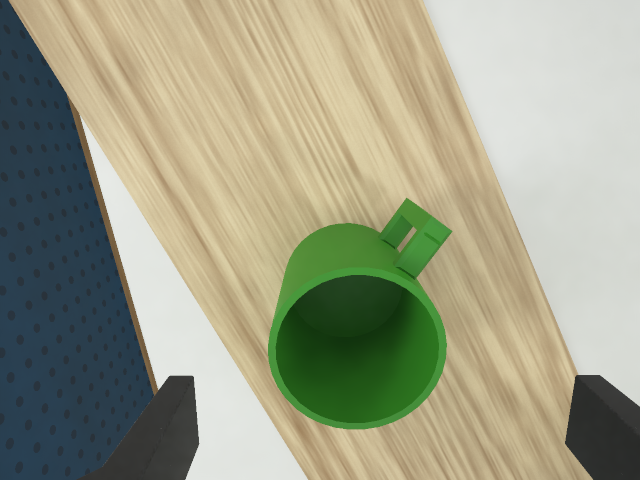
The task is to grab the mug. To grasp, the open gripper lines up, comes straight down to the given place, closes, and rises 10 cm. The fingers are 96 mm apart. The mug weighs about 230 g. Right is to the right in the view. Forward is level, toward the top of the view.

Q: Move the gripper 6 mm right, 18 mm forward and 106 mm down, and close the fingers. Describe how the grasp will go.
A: It's held firmly, and lifts cleanly.
